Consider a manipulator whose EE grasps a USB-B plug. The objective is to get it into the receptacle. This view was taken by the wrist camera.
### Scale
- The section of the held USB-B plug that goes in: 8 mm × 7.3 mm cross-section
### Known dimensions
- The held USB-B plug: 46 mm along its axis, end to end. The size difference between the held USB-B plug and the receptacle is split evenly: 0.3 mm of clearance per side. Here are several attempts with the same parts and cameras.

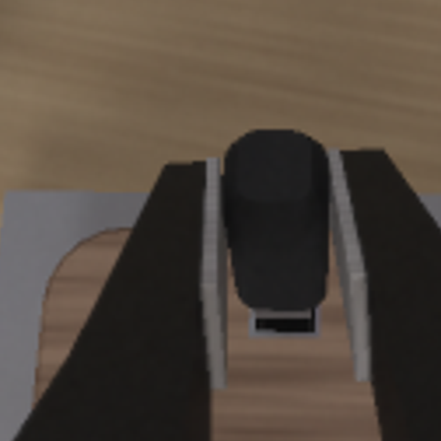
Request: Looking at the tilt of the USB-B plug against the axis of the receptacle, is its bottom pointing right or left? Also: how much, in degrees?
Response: 0 degrees
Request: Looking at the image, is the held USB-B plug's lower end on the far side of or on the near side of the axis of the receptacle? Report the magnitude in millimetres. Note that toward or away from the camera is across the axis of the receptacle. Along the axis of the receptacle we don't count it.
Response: 0.3 mm to the near side
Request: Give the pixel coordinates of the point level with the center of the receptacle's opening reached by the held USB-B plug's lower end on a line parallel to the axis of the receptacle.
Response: [285, 307]

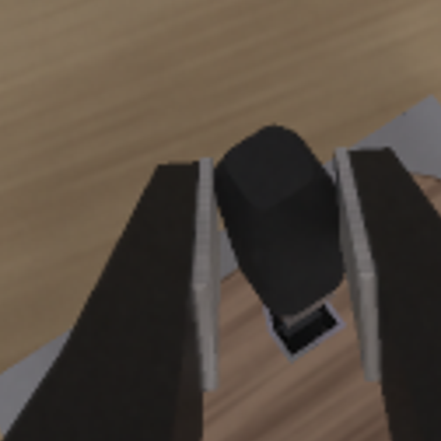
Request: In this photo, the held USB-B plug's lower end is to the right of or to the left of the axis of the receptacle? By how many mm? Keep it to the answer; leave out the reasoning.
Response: 0.3 mm left
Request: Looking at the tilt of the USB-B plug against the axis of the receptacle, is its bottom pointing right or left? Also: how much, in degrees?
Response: 3 degrees right
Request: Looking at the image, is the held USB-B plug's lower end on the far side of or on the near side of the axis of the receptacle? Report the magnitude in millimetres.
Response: 0.1 mm to the near side
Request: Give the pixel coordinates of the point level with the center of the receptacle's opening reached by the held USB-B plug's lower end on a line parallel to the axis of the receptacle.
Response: [298, 319]

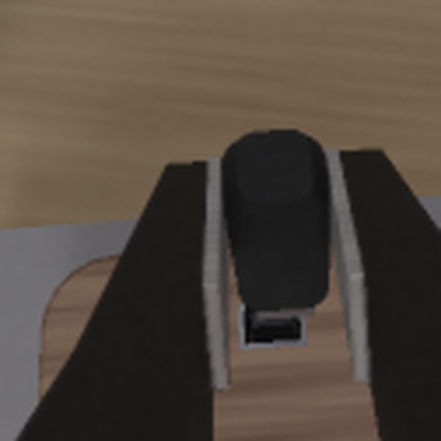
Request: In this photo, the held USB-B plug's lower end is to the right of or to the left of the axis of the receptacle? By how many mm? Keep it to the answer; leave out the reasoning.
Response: 2.3 mm right
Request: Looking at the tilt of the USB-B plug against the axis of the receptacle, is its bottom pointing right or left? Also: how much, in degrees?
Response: 1 degree left
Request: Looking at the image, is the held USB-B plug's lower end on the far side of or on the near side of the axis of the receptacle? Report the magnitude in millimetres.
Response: 1.7 mm to the near side
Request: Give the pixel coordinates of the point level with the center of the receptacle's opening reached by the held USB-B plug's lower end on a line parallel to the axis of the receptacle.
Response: [288, 325]

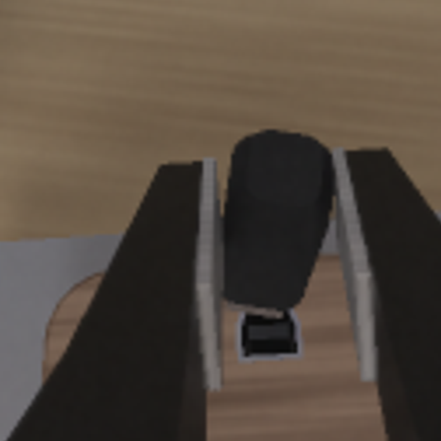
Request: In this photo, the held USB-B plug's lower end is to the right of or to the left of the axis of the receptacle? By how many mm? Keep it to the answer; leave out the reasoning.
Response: 1.1 mm left
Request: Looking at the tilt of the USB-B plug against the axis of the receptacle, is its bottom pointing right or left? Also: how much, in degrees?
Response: 6 degrees left
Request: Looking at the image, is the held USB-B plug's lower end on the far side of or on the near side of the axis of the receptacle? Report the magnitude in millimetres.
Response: 0.8 mm to the near side
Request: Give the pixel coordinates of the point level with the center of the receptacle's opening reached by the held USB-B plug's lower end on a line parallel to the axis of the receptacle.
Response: [262, 335]

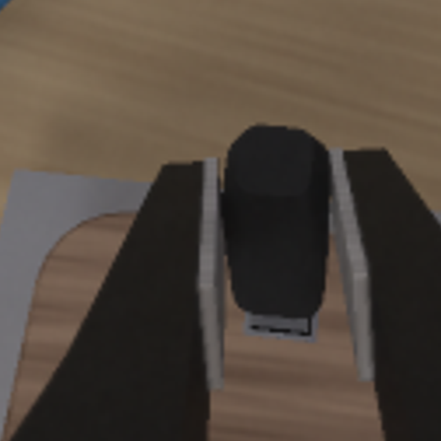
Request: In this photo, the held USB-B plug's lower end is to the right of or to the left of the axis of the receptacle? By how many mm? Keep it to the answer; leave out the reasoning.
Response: 0.1 mm left
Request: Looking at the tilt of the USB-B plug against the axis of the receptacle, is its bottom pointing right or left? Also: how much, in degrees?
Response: 0 degrees
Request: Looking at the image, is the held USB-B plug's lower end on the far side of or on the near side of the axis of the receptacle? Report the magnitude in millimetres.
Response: 0.2 mm to the far side
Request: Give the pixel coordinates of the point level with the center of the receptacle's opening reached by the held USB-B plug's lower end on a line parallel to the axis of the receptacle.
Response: [281, 304]

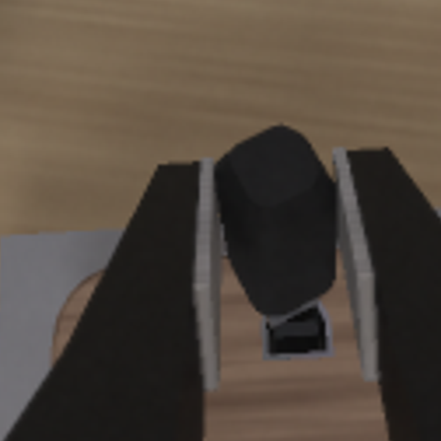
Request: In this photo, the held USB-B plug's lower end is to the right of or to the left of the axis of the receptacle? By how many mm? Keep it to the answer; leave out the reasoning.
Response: 1.8 mm left
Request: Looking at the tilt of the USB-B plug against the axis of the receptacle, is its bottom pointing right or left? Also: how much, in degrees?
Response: 1 degree right
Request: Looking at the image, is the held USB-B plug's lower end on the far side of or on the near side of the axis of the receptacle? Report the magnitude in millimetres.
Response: 2.0 mm to the far side
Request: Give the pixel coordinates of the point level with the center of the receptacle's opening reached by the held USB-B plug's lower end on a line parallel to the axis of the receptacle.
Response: [284, 313]

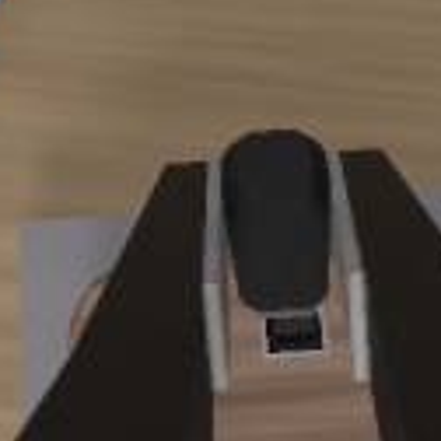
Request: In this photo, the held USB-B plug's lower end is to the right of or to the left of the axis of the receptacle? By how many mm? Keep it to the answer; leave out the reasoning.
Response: 0.2 mm left
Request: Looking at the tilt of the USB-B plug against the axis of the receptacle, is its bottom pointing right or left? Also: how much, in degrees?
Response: 2 degrees left
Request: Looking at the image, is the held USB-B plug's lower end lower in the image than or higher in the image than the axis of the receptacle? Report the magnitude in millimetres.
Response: 1.9 mm higher
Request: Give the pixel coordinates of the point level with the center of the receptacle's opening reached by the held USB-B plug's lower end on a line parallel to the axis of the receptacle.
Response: [292, 313]

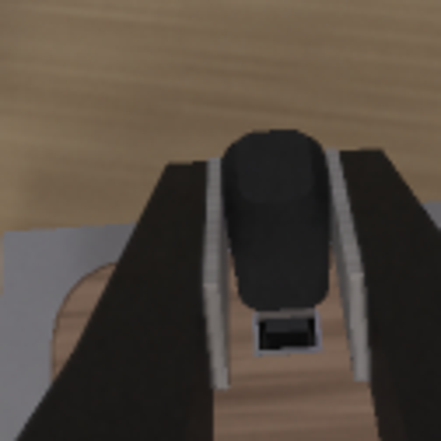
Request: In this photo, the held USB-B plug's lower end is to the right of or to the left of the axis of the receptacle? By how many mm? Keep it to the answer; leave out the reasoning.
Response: 0.0 mm
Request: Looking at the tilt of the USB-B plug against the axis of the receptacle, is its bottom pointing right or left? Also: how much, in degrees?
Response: 0 degrees
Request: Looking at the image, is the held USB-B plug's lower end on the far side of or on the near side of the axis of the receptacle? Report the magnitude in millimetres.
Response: 0.0 mm
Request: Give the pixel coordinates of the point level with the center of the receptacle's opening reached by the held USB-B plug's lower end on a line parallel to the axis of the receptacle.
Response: [286, 323]
